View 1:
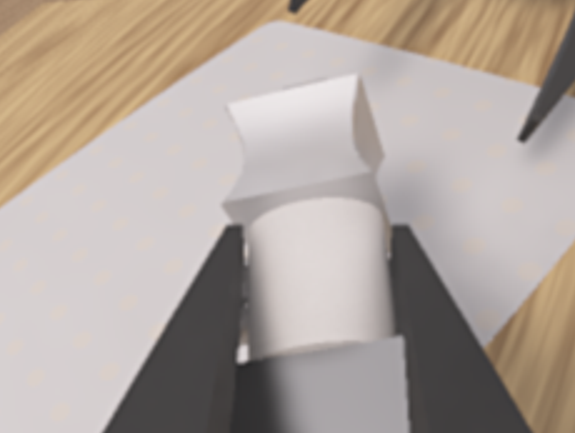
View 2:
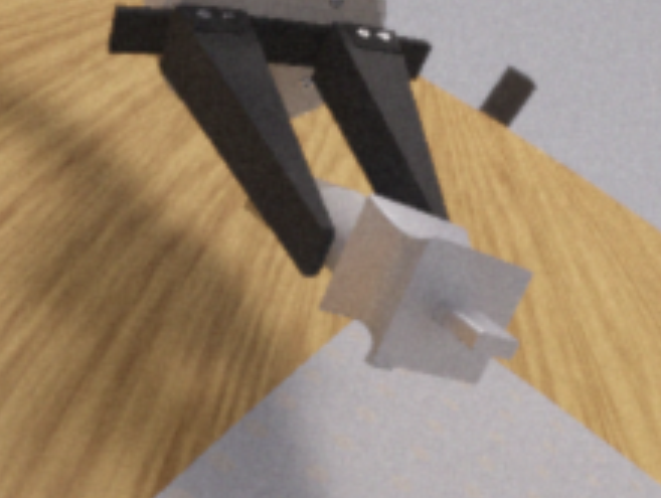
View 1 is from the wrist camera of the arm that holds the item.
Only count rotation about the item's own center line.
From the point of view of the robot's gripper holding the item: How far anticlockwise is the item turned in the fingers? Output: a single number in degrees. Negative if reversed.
15
